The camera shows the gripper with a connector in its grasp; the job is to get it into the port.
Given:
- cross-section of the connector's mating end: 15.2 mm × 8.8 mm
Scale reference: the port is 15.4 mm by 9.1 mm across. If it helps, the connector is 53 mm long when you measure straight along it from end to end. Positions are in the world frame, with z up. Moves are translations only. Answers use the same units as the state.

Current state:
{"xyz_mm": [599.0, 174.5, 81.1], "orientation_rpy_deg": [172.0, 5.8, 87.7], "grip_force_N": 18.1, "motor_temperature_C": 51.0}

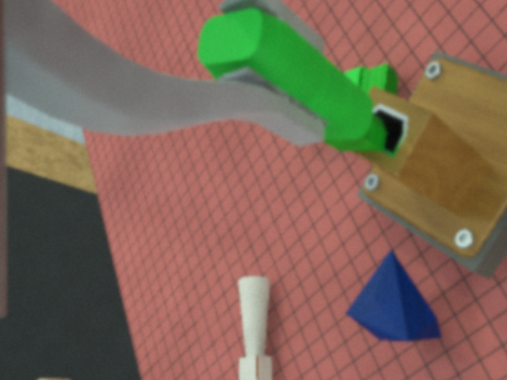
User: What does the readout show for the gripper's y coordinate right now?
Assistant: 174.5 mm
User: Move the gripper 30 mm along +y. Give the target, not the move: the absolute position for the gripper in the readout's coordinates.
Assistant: [599.0, 204.5, 81.1]
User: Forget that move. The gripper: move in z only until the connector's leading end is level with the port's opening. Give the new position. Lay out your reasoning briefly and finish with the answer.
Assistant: Now at [599.0, 174.5, 81.1]
Move by [0.0, 0.0, -1.2]
x: 599.0 + 0.0 = 599.0
y: 174.5 + 0.0 = 174.5
z: 81.1 - 1.2 = 79.9
Answer: [599.0, 174.5, 79.9]
